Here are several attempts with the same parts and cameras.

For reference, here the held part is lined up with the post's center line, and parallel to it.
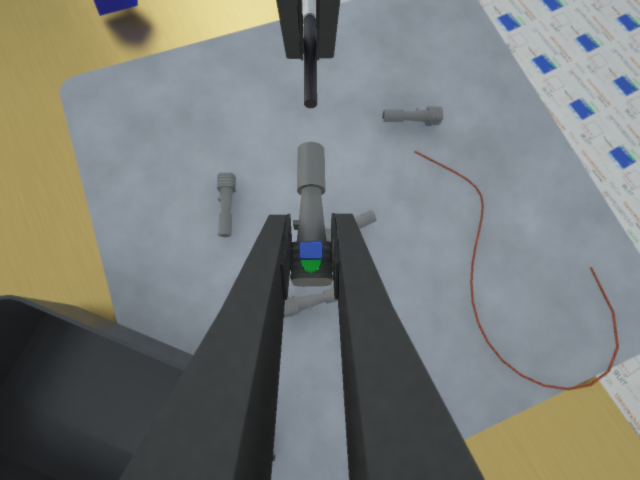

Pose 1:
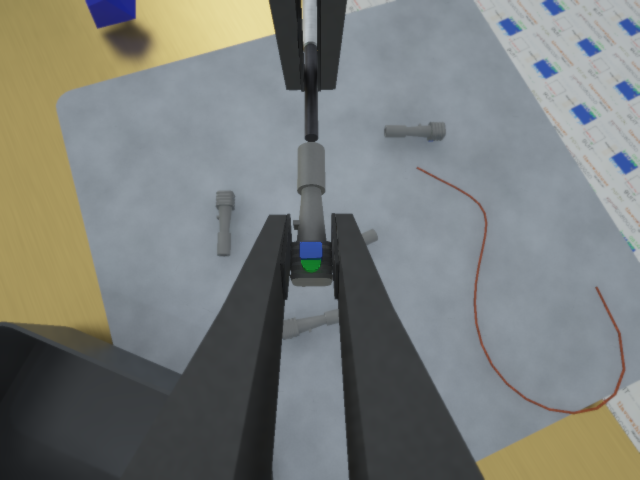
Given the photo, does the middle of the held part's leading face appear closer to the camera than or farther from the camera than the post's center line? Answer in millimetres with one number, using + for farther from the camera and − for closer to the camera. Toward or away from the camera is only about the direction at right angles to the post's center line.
0.0
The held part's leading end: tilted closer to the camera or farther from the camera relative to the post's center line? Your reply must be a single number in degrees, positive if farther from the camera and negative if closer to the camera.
0
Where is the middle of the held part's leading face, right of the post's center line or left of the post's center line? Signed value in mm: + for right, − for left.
-0.1
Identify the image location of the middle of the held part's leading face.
[311, 149]
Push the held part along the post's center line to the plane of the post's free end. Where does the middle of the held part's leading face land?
[311, 138]
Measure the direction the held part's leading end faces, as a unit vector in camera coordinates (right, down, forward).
[-0.01, -0.94, 0.34]
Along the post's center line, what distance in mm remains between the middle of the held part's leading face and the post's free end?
5.4 mm

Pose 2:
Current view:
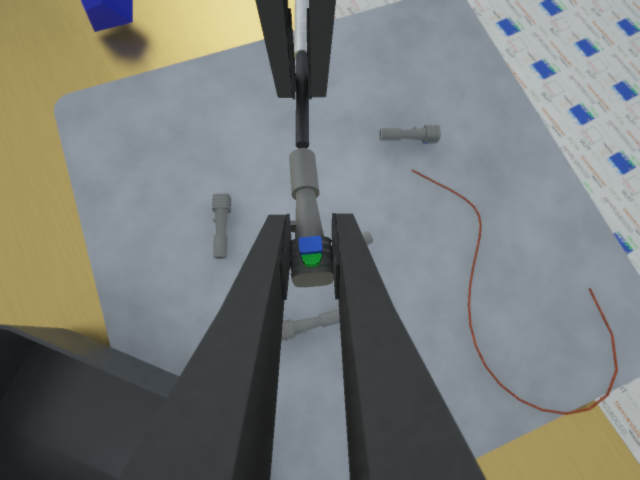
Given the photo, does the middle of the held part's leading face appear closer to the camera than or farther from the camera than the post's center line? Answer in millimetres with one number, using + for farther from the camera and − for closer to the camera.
1.4
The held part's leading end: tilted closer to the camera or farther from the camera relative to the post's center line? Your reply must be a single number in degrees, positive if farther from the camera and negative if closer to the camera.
8
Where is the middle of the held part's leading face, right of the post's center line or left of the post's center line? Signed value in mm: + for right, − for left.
-0.1
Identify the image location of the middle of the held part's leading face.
[302, 156]
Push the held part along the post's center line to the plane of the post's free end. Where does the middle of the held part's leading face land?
[302, 147]
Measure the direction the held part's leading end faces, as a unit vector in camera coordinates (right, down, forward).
[-0.09, -0.88, 0.46]
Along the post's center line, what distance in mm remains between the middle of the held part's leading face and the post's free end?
4.6 mm

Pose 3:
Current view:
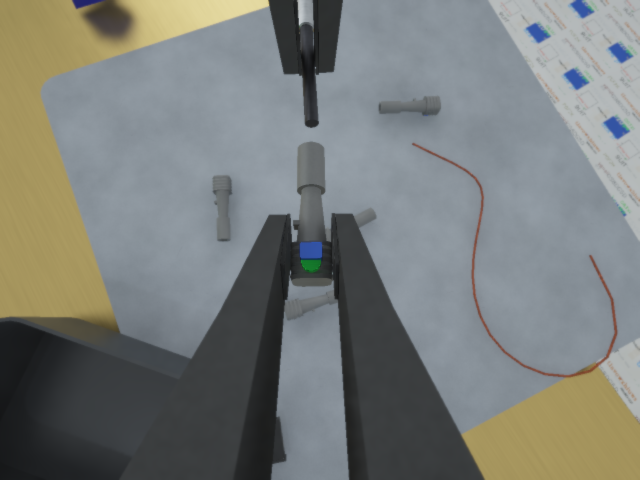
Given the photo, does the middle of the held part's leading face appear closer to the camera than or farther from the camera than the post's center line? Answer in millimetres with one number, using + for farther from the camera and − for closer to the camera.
2.0
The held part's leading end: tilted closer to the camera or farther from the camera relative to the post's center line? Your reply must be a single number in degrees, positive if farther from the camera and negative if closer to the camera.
4
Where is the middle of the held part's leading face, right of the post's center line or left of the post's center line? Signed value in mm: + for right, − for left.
-1.0
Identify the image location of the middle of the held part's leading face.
[310, 149]
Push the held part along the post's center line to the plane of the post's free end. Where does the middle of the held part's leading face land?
[309, 126]
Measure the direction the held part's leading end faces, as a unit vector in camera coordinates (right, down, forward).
[-0.01, -0.94, 0.34]
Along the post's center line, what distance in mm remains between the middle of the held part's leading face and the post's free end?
10.4 mm

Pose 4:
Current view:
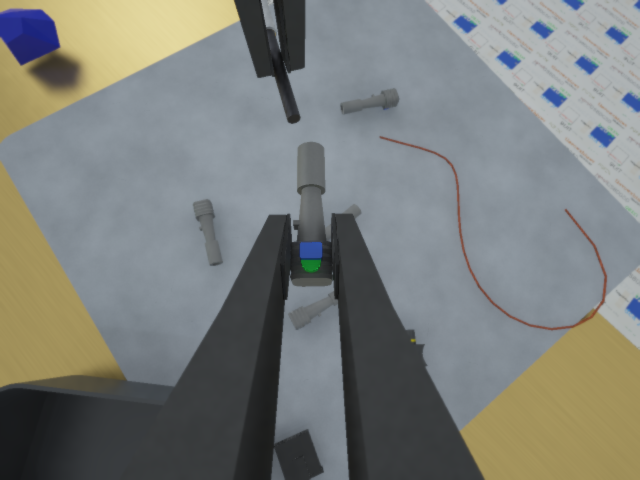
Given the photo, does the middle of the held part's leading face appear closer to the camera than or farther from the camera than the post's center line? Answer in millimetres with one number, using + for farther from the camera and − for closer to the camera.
0.6
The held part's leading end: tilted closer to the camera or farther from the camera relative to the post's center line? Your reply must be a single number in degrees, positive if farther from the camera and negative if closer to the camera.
3
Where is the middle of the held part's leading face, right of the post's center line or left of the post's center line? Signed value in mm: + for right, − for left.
3.0
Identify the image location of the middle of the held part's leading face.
[310, 149]
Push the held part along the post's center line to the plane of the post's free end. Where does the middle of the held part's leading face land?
[301, 117]
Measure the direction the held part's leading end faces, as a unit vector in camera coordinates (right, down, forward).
[-0.01, -0.94, 0.34]
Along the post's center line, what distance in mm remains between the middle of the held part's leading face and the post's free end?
15.7 mm

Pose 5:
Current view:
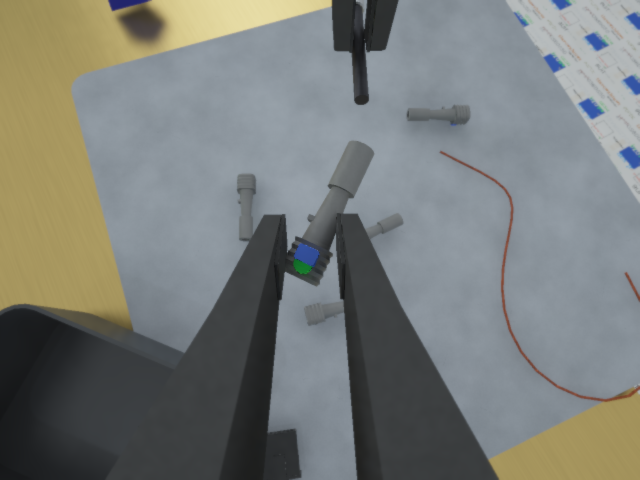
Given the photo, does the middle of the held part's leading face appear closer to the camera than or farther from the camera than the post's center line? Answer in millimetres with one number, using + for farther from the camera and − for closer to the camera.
4.4
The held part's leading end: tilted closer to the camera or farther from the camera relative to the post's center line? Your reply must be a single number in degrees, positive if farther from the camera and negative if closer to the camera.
-8
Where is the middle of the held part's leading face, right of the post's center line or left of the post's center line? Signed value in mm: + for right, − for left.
-1.2
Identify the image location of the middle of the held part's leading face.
[361, 148]
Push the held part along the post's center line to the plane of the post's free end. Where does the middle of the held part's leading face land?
[358, 108]
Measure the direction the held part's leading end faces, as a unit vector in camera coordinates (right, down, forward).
[0.43, -0.90, 0.12]
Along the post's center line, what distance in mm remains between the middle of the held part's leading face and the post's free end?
18.7 mm

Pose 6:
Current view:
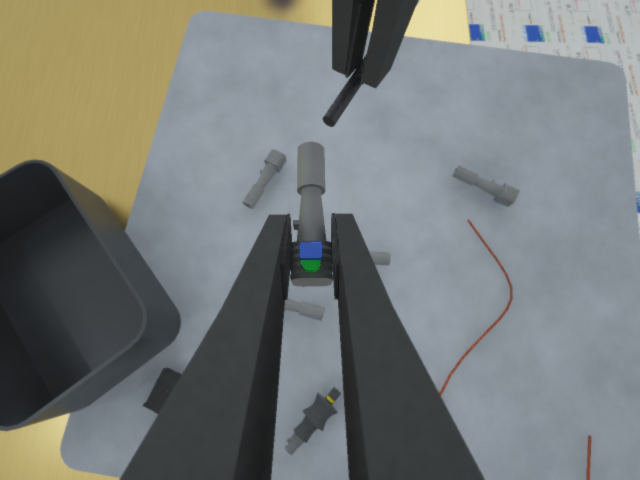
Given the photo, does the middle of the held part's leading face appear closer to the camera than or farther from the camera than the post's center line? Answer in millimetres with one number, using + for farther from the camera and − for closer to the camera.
2.8
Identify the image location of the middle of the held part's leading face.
[310, 149]
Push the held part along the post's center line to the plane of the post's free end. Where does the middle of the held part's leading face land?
[327, 125]
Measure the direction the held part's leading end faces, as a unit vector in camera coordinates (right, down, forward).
[-0.01, -0.94, 0.34]
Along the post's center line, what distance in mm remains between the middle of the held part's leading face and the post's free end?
13.3 mm

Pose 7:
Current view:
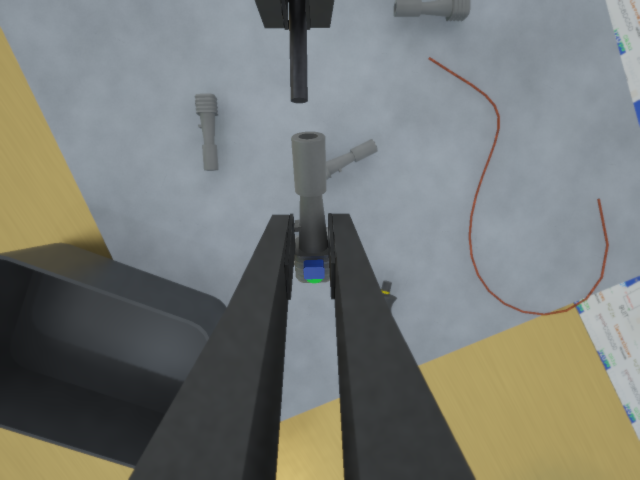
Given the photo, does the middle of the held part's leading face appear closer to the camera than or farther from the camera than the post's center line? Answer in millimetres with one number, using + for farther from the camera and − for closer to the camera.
-4.8
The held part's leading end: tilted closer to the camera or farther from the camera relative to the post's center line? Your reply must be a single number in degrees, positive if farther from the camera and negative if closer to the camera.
-30
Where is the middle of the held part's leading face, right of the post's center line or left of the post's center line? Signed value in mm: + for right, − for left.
2.7
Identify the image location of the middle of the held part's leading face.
[308, 136]
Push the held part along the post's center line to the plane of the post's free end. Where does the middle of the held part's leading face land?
[307, 95]
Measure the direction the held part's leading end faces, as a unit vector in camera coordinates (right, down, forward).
[-0.03, -0.84, -0.54]
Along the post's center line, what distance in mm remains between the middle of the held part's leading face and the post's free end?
12.7 mm
